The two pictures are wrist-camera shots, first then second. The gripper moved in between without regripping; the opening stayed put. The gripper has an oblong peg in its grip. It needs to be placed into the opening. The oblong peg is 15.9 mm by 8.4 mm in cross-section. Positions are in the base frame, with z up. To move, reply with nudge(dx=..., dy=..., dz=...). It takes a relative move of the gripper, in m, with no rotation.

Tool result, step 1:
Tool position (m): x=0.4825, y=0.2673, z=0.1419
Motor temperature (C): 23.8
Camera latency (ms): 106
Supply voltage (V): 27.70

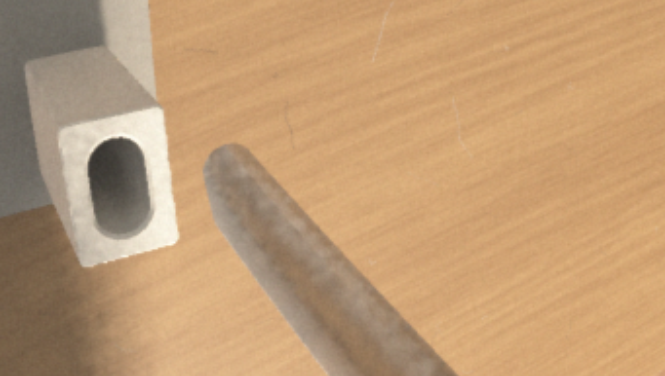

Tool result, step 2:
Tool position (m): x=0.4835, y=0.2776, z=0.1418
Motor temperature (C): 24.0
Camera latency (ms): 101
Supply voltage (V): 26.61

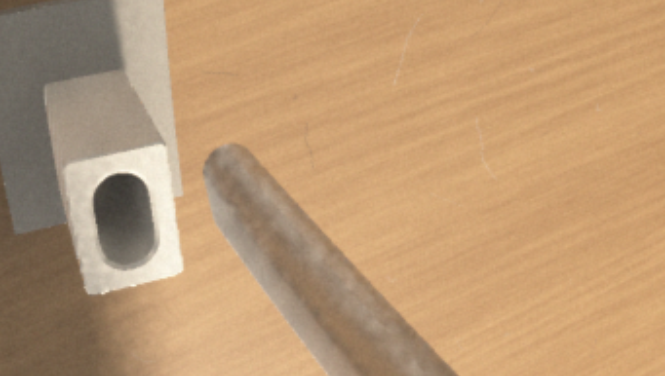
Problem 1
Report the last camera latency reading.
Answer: 101 ms
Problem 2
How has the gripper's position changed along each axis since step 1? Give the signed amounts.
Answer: x=0.0010, y=0.0103, z=-0.0001
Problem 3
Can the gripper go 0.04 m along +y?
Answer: nudge(dx=0.0000, dy=0.0400, dz=0.0000)
